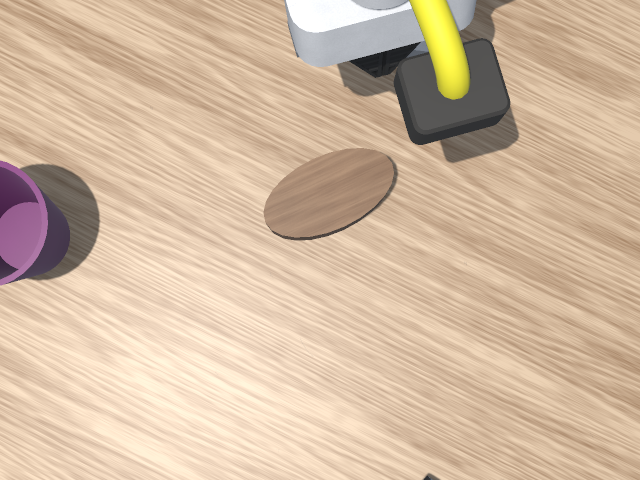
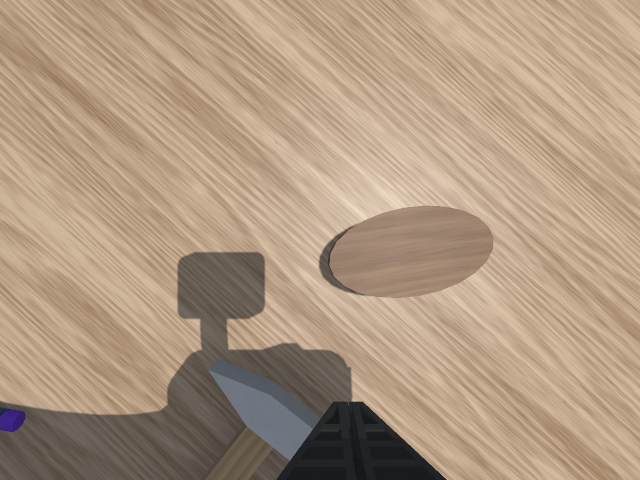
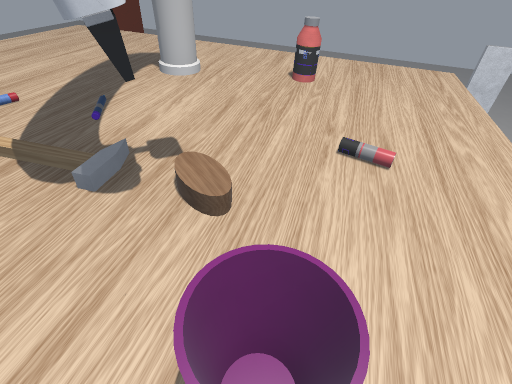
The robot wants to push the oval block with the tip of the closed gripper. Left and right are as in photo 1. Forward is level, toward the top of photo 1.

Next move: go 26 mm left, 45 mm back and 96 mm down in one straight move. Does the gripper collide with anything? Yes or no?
Yes
